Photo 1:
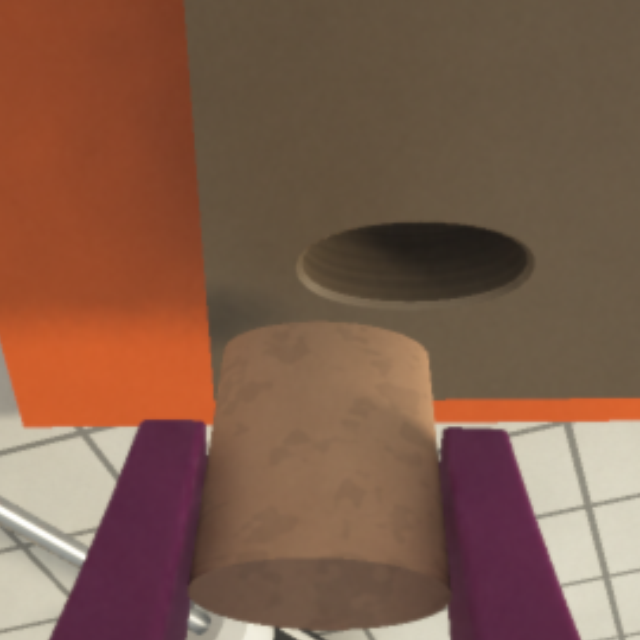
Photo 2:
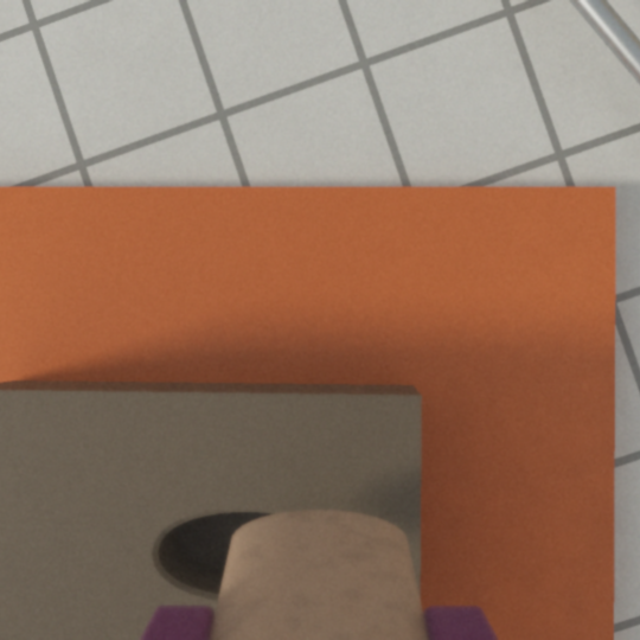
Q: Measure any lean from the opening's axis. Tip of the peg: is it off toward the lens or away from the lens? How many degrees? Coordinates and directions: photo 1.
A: Away from the lens, 12.6°
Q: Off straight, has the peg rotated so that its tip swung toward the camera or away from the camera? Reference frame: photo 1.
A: Away from the camera
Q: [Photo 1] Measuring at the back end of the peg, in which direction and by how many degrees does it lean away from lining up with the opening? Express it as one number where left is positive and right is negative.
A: +1.7°
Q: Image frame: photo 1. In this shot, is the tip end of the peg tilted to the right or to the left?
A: It's tilted to the right.
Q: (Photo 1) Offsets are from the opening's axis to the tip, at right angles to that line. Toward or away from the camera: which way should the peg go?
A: Toward the camera
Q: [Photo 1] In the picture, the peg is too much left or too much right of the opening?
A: Too much left
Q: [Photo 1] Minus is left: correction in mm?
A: 10 mm
